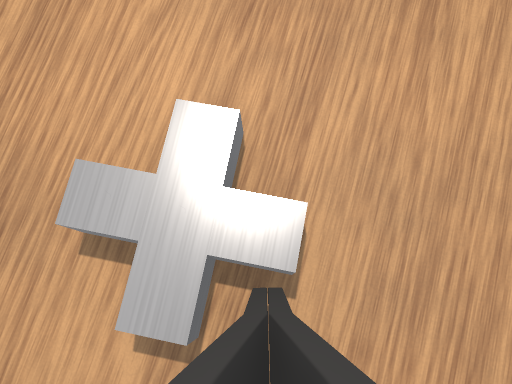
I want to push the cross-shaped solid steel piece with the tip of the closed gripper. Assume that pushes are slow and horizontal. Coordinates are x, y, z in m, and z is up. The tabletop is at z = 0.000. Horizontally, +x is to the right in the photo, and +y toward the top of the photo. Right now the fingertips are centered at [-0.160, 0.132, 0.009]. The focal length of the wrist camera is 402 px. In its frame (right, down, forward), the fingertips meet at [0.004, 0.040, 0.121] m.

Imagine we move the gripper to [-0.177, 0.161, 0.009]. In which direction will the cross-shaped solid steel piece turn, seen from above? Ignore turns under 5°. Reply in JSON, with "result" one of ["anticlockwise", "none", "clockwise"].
{"result": "anticlockwise"}

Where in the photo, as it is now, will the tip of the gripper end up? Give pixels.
[212, 228]

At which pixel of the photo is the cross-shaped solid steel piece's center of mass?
[187, 218]

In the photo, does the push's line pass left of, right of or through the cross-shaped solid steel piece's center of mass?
Right of it

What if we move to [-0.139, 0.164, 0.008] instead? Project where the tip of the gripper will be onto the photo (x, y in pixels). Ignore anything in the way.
[331, 219]

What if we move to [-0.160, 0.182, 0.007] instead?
[267, 166]

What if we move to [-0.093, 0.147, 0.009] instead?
[487, 273]

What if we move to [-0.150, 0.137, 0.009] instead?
[299, 307]
